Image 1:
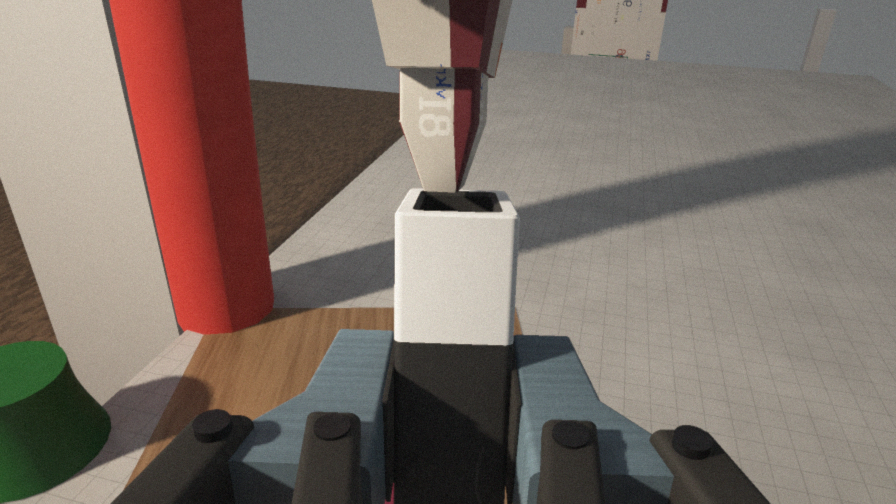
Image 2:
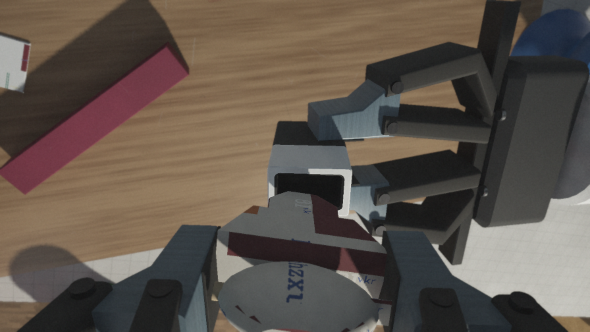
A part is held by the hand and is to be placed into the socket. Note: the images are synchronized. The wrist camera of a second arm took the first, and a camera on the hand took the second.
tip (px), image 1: (445, 188)
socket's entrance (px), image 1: (457, 200)
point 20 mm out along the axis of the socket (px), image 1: (461, 72)
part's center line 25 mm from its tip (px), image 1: (449, 29)
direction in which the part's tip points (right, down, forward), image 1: [-0.03, 0.97, 0.23]
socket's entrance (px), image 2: (308, 192)
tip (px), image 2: (301, 200)
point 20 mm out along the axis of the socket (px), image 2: (309, 225)
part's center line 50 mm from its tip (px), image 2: (298, 313)
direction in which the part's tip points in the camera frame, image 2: [0.03, -0.41, 0.91]
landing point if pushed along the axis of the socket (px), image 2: (301, 197)
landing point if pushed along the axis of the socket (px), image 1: (444, 197)
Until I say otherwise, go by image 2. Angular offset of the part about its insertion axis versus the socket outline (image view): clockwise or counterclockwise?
clockwise
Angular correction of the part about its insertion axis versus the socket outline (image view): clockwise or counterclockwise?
counterclockwise
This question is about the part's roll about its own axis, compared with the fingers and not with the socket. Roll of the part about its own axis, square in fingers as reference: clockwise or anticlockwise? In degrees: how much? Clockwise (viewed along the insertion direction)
clockwise, 8°
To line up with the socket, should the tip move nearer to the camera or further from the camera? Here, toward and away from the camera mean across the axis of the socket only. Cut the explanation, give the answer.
nearer
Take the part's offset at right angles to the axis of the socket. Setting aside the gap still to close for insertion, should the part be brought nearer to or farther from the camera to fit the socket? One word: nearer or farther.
nearer
